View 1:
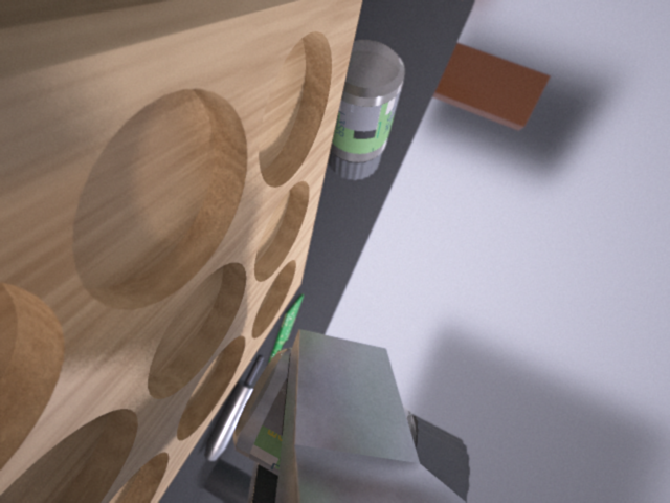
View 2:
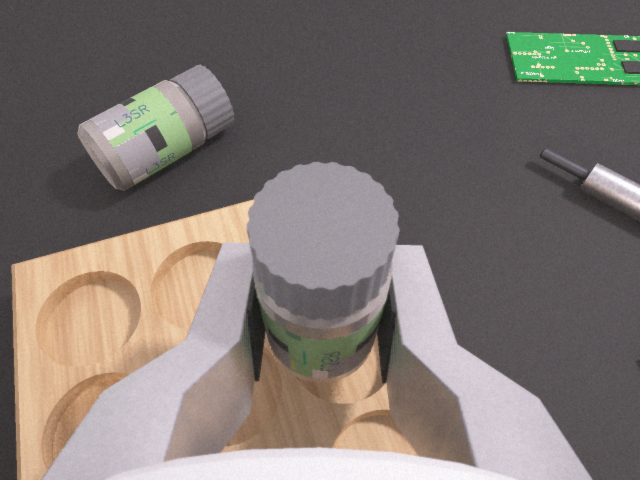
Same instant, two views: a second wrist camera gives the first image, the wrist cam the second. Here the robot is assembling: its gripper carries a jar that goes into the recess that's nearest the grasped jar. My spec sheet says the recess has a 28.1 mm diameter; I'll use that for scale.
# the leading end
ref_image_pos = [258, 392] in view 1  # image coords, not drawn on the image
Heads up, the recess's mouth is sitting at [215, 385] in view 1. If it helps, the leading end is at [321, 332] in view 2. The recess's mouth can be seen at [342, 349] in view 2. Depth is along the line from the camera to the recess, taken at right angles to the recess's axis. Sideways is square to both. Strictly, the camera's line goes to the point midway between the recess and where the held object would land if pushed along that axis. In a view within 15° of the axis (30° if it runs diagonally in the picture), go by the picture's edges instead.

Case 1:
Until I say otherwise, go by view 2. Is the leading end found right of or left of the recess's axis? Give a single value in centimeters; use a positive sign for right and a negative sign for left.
-0.56

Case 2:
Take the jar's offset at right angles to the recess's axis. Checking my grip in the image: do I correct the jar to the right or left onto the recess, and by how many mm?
Right, 5.6 mm

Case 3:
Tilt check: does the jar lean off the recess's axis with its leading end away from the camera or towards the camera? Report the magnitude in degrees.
0°

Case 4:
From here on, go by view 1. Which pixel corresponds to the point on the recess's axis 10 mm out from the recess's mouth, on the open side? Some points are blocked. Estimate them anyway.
[248, 403]

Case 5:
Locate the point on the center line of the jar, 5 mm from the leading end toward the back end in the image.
[276, 401]

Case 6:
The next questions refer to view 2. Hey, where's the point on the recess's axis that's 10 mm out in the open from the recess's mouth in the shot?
[343, 335]

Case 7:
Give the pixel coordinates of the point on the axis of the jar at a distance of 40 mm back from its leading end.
[322, 249]

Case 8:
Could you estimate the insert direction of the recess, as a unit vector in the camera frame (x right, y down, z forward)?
[0.00, 0.52, 0.85]

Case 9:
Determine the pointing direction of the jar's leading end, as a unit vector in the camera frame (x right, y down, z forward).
[0.00, 0.52, 0.85]

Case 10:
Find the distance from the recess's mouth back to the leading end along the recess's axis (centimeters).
1.17 cm

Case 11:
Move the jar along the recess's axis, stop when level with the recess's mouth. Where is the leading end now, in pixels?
[321, 348]

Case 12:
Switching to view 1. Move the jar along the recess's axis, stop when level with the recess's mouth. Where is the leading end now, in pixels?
[219, 370]

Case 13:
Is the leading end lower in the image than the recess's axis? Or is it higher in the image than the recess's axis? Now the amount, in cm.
Higher, 0.34 cm
